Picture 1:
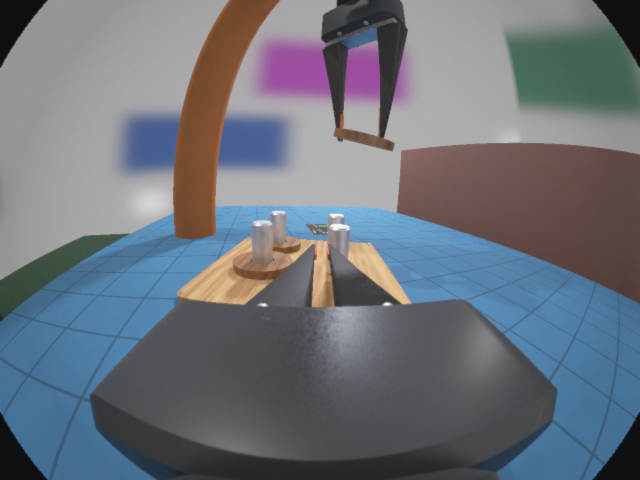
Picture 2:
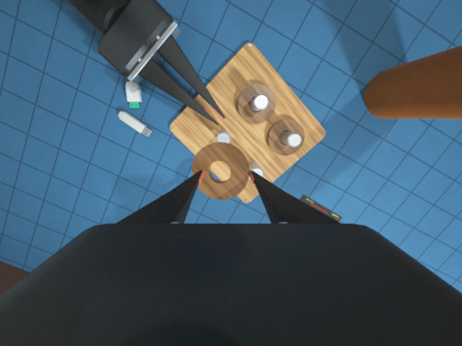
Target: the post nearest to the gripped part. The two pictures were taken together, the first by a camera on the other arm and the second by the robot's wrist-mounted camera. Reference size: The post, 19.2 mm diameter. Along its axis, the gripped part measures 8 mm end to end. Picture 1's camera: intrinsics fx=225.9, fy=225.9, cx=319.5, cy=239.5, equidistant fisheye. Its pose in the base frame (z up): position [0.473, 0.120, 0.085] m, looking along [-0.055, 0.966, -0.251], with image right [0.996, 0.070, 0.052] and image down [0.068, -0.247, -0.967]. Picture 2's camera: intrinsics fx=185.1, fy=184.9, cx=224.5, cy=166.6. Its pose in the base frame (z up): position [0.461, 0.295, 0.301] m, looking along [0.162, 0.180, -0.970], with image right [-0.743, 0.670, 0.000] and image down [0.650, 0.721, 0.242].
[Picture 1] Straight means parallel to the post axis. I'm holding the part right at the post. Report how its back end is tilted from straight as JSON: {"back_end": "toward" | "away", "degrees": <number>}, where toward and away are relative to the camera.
{"back_end": "toward", "degrees": 9}
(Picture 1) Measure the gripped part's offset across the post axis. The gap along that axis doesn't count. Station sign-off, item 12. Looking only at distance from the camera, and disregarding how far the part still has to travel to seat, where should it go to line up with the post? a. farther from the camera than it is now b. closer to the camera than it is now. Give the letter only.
b
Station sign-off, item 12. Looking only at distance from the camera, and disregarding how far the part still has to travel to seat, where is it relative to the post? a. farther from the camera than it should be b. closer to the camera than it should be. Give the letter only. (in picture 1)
a
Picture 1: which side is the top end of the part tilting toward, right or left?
right
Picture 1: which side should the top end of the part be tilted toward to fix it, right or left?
left
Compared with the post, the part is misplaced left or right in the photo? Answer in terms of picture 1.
Right
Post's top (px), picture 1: (339, 226)
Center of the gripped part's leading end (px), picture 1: (363, 143)
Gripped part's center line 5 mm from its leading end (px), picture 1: (364, 138)
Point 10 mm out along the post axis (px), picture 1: (340, 214)
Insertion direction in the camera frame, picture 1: [-0.05, 0.97, 0.25]
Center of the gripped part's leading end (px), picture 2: (221, 170)
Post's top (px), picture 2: (223, 139)
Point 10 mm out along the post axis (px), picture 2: (223, 139)
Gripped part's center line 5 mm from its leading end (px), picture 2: (219, 171)
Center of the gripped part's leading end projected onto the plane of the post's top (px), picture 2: (222, 156)
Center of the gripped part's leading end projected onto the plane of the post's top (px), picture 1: (357, 224)
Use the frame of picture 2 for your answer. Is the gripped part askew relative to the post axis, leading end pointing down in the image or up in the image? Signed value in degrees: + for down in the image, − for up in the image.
+1
